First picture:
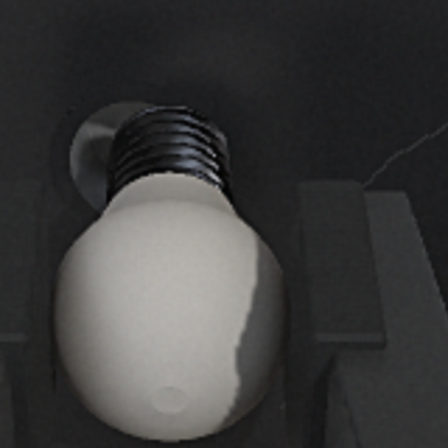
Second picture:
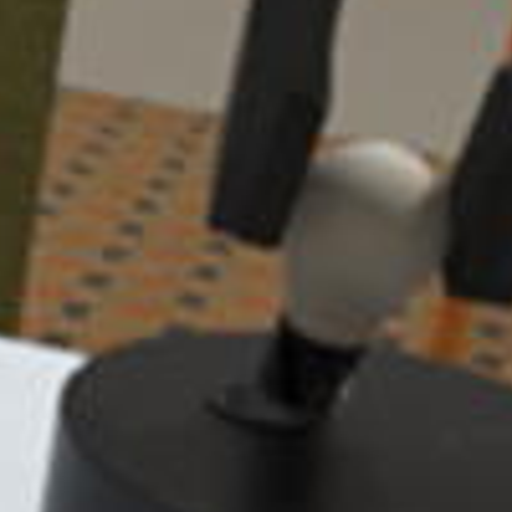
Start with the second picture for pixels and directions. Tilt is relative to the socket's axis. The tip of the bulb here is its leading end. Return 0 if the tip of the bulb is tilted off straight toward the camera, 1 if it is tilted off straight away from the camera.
1
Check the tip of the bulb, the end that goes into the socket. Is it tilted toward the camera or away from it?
Away from it
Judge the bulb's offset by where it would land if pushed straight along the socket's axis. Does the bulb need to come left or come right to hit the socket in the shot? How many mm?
Left, 4 mm
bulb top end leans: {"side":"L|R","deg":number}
{"side":"R","deg":7}
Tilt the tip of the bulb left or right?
Right
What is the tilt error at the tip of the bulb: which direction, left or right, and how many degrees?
Left, 7°
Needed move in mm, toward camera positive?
2 mm
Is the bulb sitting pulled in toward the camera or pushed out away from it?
Pushed out away from the camera, 2 mm.
